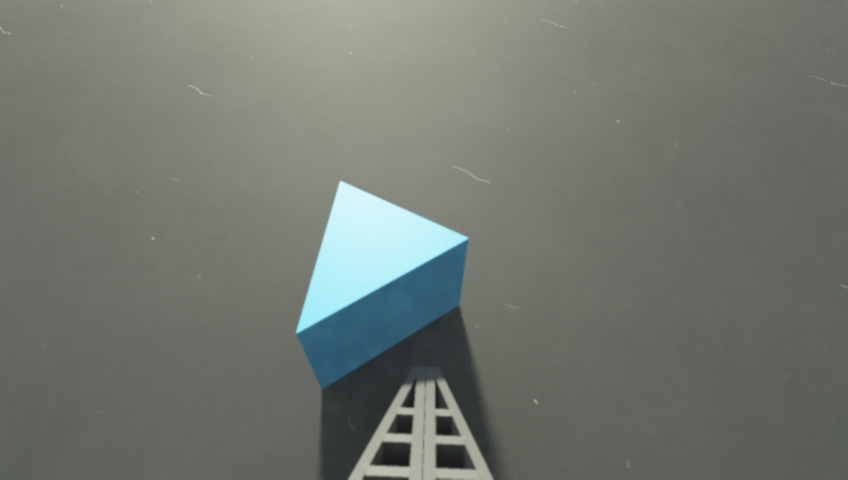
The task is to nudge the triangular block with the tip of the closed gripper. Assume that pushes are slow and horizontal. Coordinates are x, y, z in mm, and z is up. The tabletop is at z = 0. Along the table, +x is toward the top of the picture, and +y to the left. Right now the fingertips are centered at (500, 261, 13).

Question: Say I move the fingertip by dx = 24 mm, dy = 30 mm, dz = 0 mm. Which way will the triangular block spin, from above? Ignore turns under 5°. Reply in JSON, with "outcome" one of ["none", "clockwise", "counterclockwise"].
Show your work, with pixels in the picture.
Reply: The push goes from (425, 382) to (342, 317).
In the picture, it goes mostly left.
The center of mass is at (375, 280). Projected to the push's height, it's at (377, 293).
The push's line passes below the center of mass.
Pushing left, below the center of mass, turns it clockwise.
Answer: {"outcome": "clockwise"}

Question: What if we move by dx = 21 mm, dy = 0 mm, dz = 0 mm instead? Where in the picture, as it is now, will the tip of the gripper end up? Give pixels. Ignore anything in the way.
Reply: (425, 324)

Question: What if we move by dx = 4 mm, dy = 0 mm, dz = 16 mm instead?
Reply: (426, 350)

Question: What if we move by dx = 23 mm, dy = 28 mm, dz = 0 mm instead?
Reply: (347, 319)

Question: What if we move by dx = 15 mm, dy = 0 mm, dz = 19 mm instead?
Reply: (426, 314)
